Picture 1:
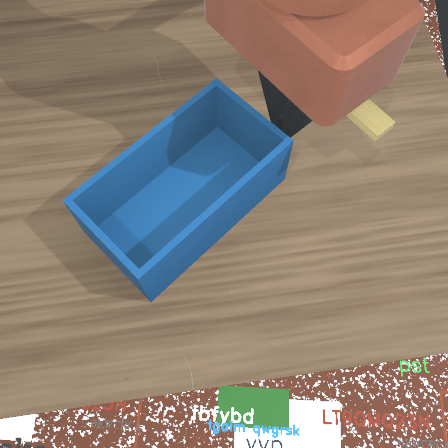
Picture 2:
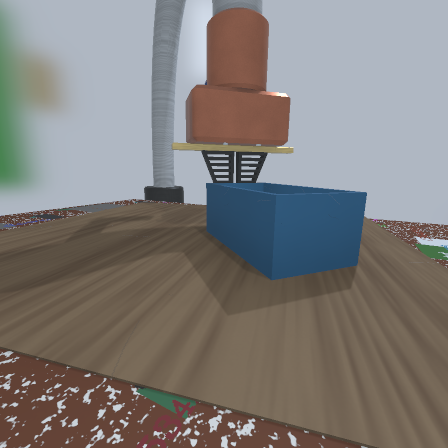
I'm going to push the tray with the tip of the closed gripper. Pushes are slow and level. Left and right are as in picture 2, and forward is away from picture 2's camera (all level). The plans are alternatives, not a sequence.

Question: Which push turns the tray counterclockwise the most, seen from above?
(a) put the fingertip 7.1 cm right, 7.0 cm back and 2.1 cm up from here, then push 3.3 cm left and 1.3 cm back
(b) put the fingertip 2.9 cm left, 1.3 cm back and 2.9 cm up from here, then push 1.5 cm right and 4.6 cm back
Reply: (b)
